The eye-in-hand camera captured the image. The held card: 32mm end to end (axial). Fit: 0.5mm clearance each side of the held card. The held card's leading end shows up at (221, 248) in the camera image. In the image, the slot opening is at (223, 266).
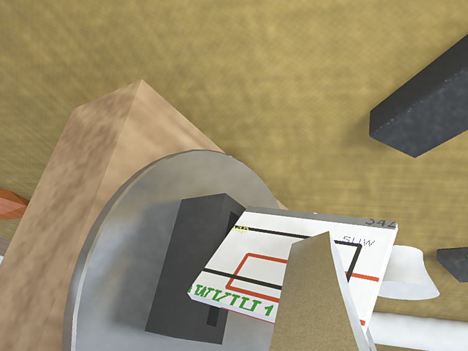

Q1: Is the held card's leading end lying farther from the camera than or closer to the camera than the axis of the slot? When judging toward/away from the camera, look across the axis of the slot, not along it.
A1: closer
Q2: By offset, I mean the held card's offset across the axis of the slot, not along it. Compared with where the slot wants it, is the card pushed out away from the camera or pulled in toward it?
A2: Pulled in
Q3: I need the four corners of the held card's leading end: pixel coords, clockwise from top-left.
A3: (247, 205), (250, 212), (190, 298), (186, 292)
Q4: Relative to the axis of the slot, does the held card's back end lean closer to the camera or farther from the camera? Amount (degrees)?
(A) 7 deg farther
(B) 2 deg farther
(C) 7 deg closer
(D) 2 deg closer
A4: B
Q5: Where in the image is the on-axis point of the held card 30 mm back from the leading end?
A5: (368, 276)
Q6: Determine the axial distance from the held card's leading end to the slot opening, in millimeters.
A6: 2.8 mm
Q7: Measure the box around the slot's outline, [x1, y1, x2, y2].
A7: [206, 210, 238, 327]
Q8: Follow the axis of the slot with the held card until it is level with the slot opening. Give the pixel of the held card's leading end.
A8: (211, 248)
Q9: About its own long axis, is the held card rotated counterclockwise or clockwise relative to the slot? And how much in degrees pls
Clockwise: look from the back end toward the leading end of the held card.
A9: clockwise, 23 deg
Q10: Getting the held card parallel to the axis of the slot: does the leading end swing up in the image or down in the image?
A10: down
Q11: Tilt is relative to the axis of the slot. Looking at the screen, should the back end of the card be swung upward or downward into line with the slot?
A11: upward
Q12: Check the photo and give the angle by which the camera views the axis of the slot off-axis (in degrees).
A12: 51 deg
